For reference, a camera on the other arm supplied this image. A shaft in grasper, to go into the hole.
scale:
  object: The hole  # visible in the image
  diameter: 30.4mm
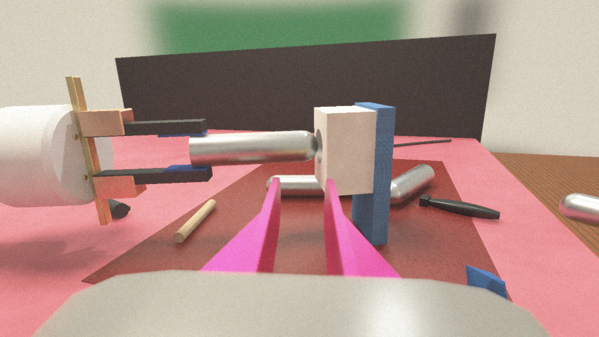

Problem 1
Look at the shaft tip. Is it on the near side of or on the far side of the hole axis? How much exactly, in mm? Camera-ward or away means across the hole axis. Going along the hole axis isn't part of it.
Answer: Can't tell exactly from this view: somewhere between 13.0 mm to the near side and 6.0 mm to the far side. I'd look again from closer, or from another side.
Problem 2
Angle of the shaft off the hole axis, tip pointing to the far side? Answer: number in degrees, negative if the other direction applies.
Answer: -1
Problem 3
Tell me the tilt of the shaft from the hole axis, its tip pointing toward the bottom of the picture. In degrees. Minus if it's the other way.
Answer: 1
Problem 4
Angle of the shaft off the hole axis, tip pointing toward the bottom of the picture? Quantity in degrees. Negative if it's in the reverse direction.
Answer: 1
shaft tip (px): [317, 145]
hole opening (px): [318, 146]
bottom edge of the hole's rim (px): [319, 163]
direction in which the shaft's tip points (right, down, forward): [0.99, -0.05, 0.12]
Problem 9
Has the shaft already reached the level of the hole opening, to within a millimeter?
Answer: yes
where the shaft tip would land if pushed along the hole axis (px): [318, 145]
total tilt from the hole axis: 1 degree
